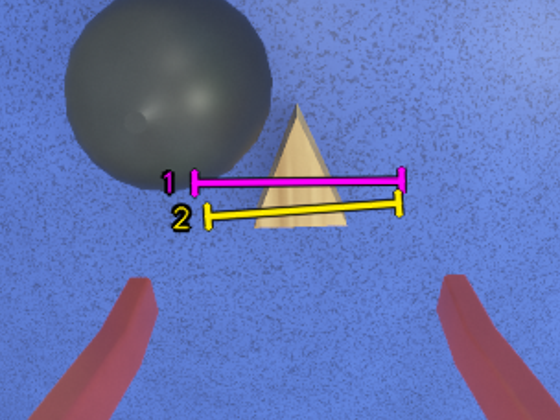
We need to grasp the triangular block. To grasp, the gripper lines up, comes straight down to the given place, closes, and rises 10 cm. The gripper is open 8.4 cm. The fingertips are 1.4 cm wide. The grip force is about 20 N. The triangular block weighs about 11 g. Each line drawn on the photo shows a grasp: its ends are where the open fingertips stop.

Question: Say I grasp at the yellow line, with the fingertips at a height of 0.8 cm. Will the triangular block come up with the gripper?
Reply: Yes.
